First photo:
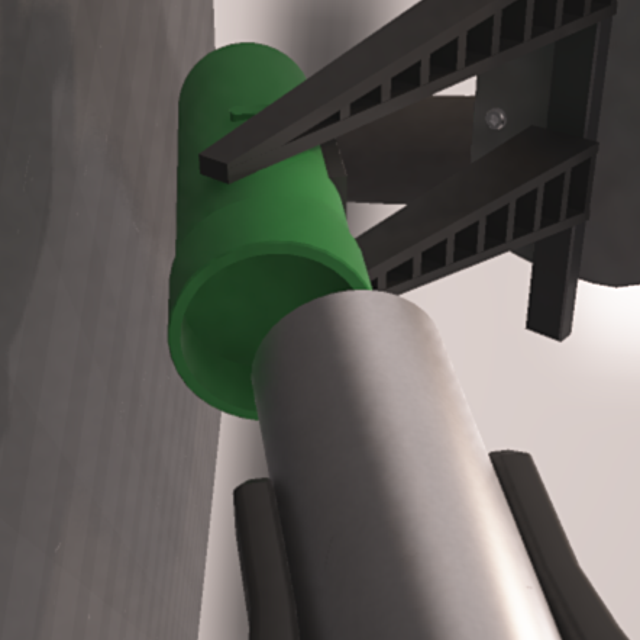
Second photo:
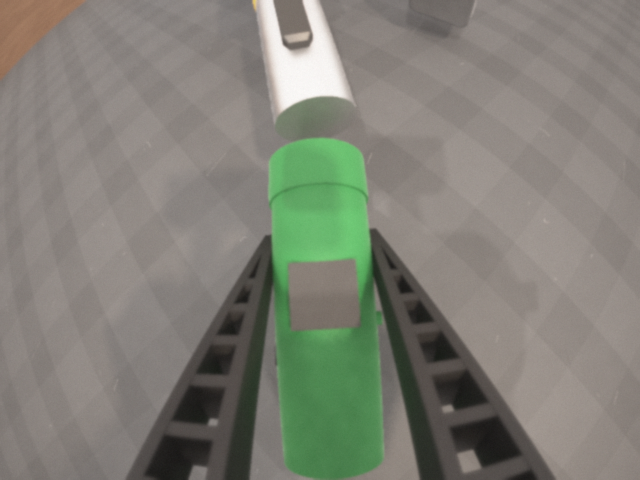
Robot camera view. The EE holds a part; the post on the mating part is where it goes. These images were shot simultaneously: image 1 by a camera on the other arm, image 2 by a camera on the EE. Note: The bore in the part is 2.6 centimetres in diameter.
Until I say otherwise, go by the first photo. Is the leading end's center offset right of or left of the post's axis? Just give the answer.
Left

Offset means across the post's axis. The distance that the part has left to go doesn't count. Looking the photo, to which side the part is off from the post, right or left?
Left

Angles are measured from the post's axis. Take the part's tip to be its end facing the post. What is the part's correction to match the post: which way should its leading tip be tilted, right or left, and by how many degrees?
Right, 2 degrees

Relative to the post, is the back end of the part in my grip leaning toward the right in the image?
Yes

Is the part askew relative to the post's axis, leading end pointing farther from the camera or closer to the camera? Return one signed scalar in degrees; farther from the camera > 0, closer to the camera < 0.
-9

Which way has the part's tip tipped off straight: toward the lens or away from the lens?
Toward the lens, by 9°.

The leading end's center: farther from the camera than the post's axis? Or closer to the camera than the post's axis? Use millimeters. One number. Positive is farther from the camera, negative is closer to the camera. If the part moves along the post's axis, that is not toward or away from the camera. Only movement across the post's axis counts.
0.7

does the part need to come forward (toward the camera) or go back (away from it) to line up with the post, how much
forward, 0.7 mm
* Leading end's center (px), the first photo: [274, 336]
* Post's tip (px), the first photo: [347, 367]
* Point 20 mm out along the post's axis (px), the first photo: [321, 276]
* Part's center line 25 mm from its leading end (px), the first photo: [263, 252]
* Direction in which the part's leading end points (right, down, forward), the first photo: [0.05, 0.53, -0.85]
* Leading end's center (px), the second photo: [316, 163]
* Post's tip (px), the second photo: [316, 120]
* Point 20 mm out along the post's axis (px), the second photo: [330, 179]
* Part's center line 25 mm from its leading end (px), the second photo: [320, 240]
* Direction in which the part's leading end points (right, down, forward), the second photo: [-0.06, -0.96, 0.26]
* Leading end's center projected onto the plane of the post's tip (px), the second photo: [310, 135]
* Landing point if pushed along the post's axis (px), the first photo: [285, 387]

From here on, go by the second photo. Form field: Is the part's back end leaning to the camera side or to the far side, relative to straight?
The back end leans 5° to the camera side.

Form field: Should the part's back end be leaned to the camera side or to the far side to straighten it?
The back end should be leaned 5° to the far side.

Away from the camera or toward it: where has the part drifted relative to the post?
Away from it

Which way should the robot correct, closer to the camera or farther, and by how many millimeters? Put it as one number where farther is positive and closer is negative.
-8.1 mm
